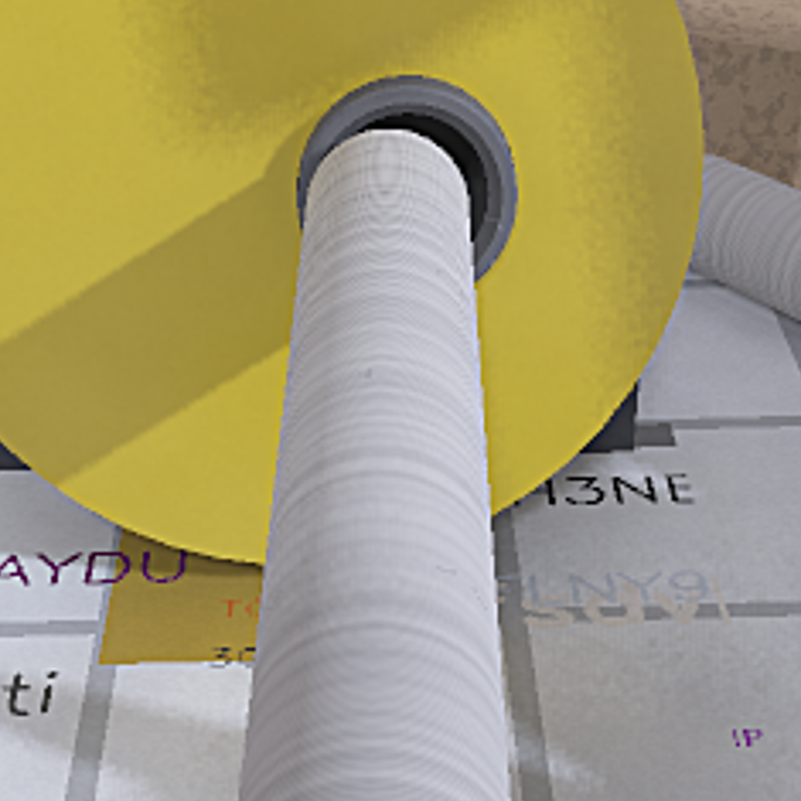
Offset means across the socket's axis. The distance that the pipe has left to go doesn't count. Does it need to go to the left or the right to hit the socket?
right
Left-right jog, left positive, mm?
-2 mm
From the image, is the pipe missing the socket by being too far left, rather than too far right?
Yes
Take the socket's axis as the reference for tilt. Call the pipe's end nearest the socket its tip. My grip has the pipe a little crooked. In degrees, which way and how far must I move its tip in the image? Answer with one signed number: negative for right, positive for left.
2.0°
